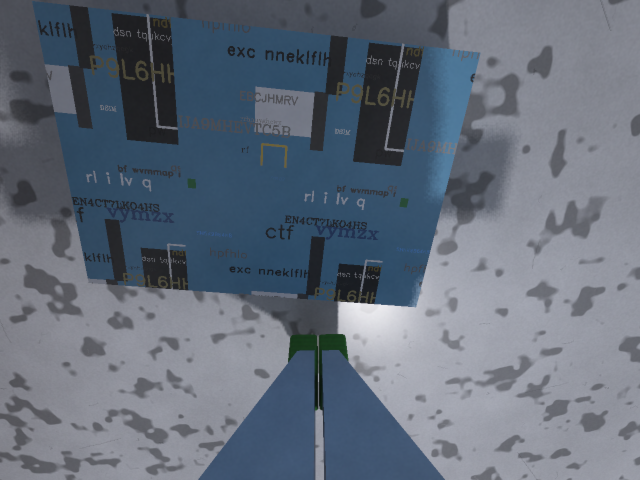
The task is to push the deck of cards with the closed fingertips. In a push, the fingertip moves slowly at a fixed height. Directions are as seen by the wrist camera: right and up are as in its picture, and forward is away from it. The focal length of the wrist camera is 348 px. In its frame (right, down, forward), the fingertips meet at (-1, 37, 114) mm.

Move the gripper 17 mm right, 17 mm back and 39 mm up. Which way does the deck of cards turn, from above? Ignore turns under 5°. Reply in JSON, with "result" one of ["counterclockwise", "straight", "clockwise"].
{"result": "counterclockwise"}

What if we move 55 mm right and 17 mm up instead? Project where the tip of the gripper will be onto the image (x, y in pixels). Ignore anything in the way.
(487, 298)

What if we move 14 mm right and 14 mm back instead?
(368, 368)
